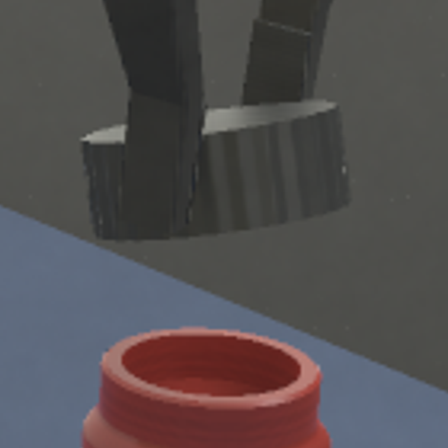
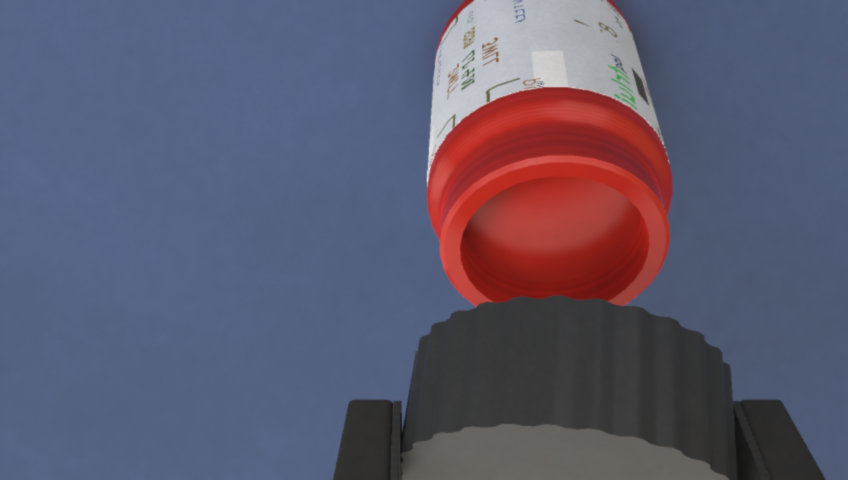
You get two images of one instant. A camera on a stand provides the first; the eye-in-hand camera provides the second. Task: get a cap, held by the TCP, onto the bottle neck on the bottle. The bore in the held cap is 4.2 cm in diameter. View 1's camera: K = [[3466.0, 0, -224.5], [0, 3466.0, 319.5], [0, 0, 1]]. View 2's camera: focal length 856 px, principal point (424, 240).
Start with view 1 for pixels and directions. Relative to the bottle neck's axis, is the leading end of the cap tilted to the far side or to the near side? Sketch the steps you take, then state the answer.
If it were straight, the cap would be seen about 72° from end-on
It's seen about 83° from end-on
Its back end leans 83 - 72 = 11° to the far side, so its leading end points to the near side
So: near side
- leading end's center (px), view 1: (221, 218)
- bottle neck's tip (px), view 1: (211, 364)
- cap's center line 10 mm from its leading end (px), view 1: (214, 164)
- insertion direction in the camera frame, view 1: [-0.02, 0.94, 0.34]
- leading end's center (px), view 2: (568, 375)
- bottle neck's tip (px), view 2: (553, 251)
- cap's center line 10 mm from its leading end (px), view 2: (564, 438)
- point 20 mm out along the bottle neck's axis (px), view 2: (562, 335)
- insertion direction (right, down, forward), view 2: [0.04, -0.66, 0.75]
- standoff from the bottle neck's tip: 28.5 mm
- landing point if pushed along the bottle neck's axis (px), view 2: (554, 250)
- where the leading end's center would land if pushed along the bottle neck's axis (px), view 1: (211, 364)
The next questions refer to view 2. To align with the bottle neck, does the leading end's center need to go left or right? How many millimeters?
0.1 mm left
